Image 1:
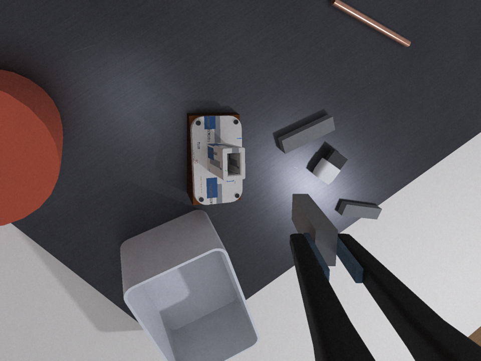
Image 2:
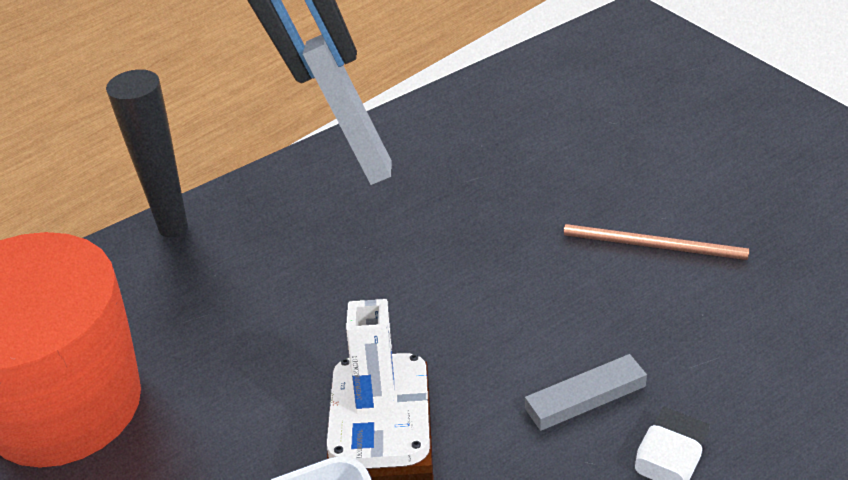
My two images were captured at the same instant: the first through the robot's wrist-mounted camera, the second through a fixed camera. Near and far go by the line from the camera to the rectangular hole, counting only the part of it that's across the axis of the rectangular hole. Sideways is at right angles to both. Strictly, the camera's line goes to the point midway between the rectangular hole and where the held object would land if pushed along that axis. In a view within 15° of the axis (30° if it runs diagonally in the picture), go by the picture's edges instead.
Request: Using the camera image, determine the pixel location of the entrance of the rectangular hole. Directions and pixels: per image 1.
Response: [234, 164]
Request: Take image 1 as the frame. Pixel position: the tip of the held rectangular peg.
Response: [299, 206]
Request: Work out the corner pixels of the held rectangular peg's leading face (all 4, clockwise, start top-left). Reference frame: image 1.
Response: [292, 193], [307, 193], [306, 219], [291, 219]
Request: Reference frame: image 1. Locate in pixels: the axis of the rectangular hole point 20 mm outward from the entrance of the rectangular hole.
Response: [243, 168]
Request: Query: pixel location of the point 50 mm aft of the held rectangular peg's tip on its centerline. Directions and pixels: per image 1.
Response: [321, 240]
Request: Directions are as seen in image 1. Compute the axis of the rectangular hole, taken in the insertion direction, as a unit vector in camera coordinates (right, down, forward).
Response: [-0.35, -0.19, 0.92]
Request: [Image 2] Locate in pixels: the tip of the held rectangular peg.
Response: [381, 172]
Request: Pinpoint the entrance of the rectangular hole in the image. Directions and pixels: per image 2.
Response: [367, 314]
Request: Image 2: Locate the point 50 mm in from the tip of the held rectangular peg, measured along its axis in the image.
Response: [324, 61]
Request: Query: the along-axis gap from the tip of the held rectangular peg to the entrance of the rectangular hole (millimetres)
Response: 73.7 mm
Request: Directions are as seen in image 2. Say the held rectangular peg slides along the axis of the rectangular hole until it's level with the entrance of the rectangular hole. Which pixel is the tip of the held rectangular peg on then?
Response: [395, 330]
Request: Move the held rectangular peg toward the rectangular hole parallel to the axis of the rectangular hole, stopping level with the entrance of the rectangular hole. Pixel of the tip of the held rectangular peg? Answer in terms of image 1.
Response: [249, 181]
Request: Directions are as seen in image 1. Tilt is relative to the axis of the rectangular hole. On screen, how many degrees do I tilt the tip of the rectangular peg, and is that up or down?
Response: 9°, down
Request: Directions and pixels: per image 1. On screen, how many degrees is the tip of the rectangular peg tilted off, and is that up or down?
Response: 9°, up
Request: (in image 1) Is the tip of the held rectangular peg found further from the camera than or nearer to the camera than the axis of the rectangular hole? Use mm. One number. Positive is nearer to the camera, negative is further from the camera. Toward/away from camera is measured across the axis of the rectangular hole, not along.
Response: -17.7
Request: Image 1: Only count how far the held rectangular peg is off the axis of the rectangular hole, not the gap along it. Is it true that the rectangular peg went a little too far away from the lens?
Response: Yes
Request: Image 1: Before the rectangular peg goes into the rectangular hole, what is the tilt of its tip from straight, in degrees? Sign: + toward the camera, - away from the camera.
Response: -18°
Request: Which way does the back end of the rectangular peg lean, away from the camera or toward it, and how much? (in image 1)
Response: Toward the camera, 18 degrees.
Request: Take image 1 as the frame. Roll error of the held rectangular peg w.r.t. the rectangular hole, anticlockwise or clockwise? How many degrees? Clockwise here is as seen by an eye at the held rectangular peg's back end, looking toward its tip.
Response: clockwise, 1°
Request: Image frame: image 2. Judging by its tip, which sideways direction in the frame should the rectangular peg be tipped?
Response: Left
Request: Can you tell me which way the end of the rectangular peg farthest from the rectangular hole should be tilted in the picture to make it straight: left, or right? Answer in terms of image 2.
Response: Right
